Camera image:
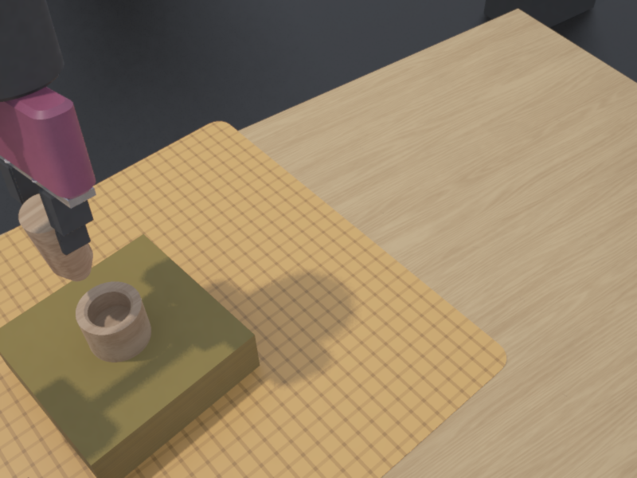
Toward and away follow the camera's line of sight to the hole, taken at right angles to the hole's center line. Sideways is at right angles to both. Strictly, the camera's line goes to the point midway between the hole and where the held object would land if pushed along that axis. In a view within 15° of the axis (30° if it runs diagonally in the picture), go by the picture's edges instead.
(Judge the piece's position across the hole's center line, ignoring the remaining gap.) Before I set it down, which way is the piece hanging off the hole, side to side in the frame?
Left
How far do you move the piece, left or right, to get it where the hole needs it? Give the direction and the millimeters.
9 mm right
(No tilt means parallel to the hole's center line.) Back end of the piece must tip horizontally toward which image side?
Right
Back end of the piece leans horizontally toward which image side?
Left
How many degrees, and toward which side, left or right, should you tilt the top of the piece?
3.8 degrees, right
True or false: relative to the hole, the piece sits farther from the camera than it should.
True
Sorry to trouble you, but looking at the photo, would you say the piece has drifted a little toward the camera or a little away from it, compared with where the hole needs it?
away
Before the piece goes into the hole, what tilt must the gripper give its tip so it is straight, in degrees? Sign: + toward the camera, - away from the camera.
+10.2°
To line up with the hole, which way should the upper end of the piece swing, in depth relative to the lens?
Away from the lens
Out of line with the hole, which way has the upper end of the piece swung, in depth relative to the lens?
Toward the lens
